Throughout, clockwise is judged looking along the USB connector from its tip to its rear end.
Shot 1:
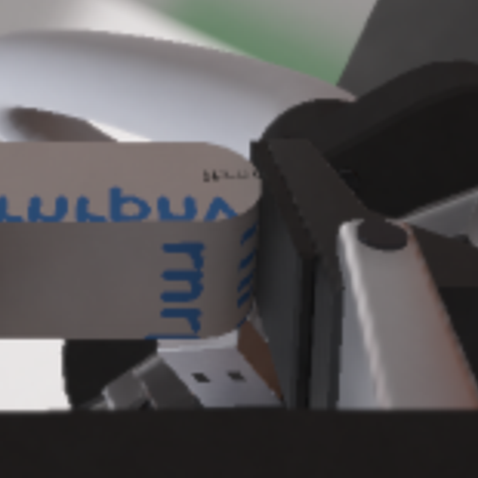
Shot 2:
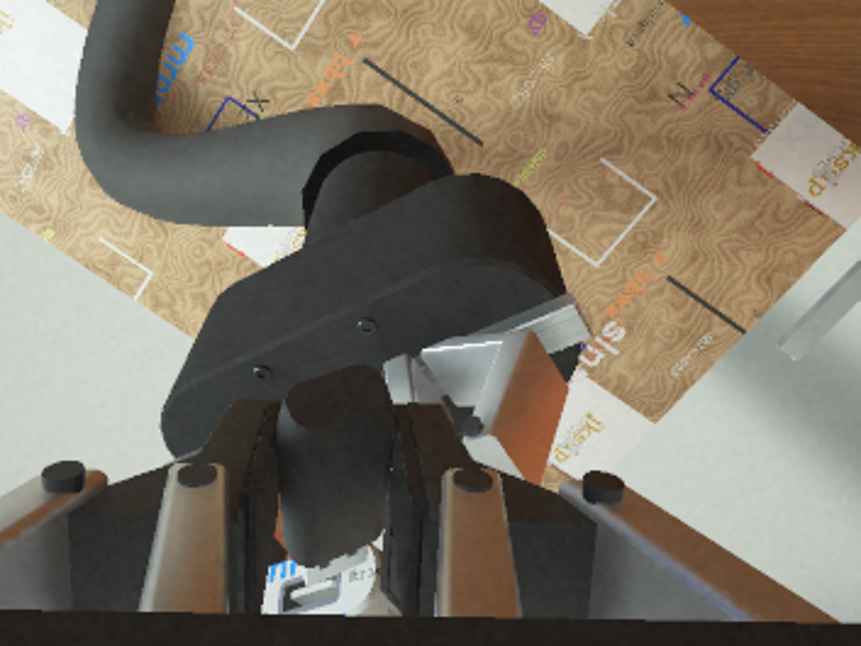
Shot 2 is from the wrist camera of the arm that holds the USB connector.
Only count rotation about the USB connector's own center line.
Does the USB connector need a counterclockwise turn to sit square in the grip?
Yes

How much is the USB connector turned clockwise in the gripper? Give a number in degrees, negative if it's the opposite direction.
25

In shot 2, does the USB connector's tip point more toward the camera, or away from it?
Away

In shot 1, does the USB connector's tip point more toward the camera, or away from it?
Toward
